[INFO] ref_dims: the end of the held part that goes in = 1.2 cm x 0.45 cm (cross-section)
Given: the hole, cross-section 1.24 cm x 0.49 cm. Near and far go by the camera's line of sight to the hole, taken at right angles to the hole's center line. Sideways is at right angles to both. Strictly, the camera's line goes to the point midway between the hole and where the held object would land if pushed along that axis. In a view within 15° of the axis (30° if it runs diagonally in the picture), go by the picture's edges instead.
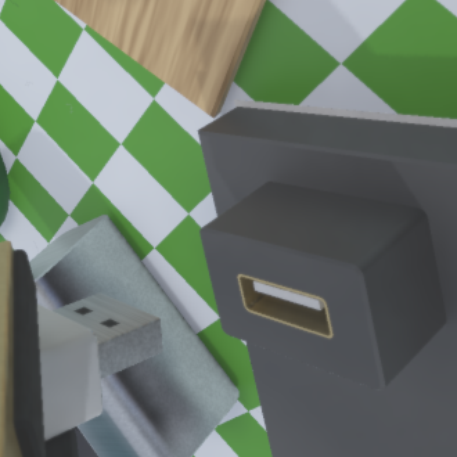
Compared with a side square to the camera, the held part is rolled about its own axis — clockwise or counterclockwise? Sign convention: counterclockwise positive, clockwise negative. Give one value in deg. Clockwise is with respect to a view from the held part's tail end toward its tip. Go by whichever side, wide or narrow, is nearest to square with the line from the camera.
-30
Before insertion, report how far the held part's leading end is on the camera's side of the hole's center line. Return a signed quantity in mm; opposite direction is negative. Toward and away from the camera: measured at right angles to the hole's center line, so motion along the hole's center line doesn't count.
-11.7
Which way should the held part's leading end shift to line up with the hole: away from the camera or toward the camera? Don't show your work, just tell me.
toward
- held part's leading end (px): (131, 320)
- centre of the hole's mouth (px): (283, 304)
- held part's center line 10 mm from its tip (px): (71, 344)
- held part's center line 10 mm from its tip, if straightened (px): (76, 360)
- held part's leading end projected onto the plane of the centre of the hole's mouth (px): (190, 276)
